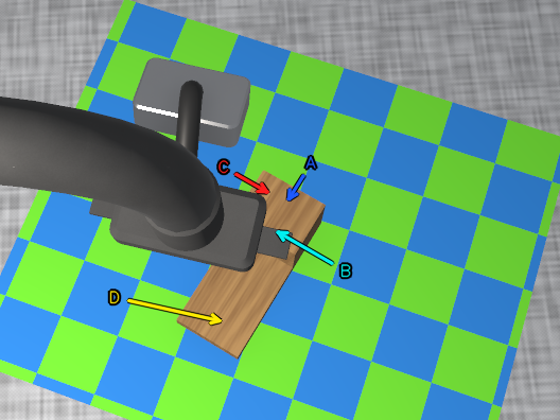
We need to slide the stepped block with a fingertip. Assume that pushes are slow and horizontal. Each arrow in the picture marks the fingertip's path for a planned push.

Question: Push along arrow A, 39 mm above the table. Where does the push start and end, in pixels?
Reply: From (303, 175) to (288, 198)

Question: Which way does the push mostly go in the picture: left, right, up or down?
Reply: down

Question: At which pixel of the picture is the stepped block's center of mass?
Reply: (265, 241)

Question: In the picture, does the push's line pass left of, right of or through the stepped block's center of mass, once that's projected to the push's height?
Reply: Through it

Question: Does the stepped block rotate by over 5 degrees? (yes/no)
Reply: no
